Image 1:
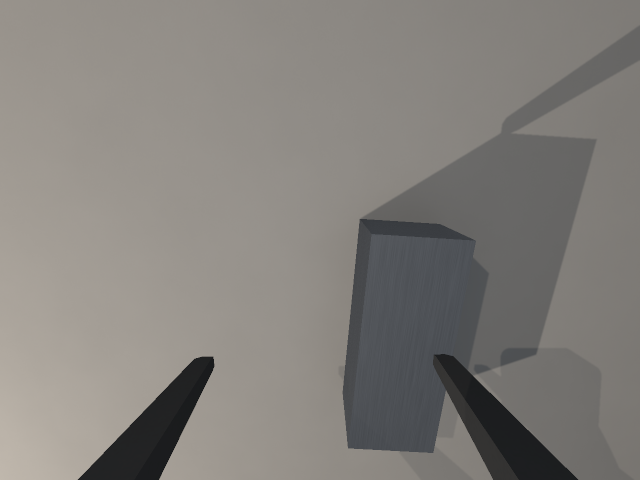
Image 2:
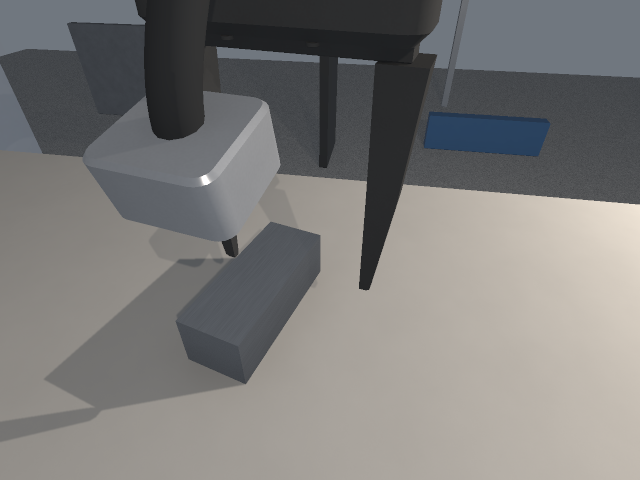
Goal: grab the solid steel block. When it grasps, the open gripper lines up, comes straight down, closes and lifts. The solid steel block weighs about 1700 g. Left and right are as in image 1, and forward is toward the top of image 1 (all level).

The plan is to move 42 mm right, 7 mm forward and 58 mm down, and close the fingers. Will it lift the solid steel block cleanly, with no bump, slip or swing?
No.

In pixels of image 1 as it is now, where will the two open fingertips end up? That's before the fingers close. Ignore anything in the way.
(327, 280) and (471, 279)
